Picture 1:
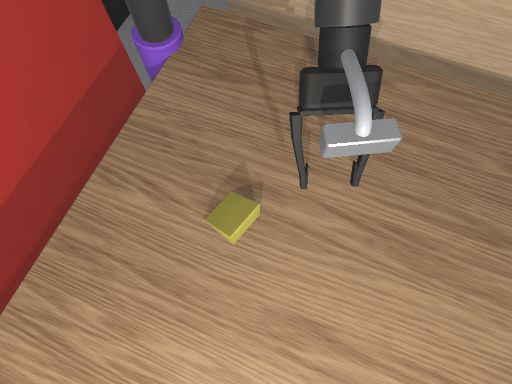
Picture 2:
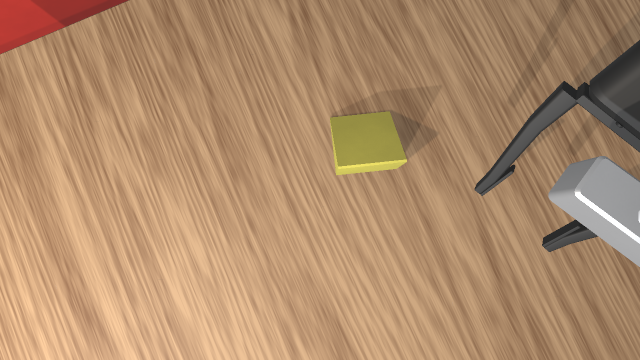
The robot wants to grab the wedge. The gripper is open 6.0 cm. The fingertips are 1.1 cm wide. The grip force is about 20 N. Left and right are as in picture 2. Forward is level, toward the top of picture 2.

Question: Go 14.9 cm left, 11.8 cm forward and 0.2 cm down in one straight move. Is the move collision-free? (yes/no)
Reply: yes
